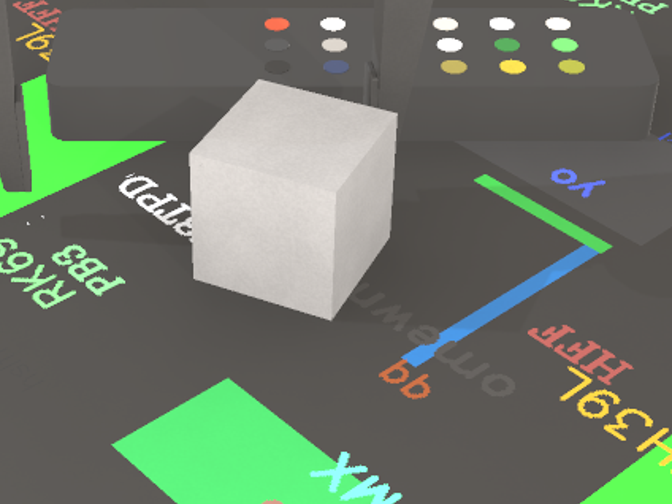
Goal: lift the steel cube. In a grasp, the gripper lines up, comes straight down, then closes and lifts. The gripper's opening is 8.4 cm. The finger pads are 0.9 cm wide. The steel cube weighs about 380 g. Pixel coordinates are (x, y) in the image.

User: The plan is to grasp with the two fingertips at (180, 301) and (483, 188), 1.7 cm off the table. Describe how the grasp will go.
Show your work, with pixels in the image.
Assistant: Way in: clear.
The fingers overlap it by 2.0 cm from their tips.
They meet a corner or a slope.
That's too steep for friction to hold.
Answer: It slips out as the fingers close.
